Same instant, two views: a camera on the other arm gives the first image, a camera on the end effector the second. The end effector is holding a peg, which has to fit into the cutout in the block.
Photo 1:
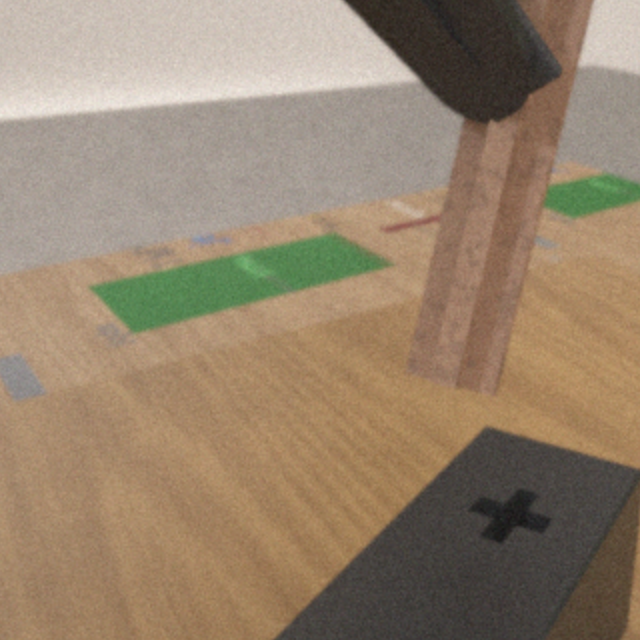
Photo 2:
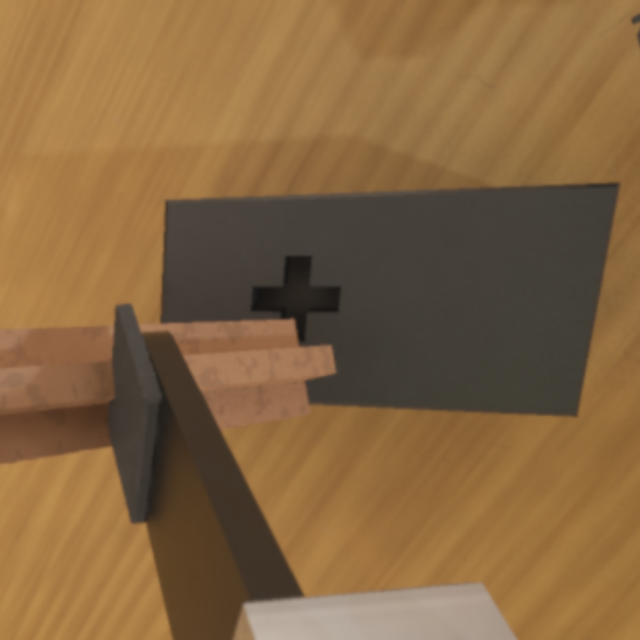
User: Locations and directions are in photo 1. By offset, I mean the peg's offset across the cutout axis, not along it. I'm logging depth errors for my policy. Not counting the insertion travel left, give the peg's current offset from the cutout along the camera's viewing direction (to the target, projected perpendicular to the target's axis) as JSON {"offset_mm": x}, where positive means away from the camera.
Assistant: {"offset_mm": 4.5}
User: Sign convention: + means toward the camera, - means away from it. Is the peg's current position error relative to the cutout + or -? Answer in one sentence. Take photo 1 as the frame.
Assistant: The error is -.
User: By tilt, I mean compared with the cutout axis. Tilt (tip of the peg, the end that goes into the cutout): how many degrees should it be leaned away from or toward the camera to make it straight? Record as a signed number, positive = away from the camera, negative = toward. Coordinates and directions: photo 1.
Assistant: 27°
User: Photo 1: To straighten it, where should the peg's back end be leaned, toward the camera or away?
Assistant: It should be leaned toward the camera.
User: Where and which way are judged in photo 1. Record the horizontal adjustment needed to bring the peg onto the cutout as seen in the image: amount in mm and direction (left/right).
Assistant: 9.7 mm right
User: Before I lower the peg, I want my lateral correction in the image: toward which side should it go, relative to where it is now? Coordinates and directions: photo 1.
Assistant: The right.
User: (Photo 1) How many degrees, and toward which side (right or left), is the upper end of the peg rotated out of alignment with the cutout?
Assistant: 17° to the right
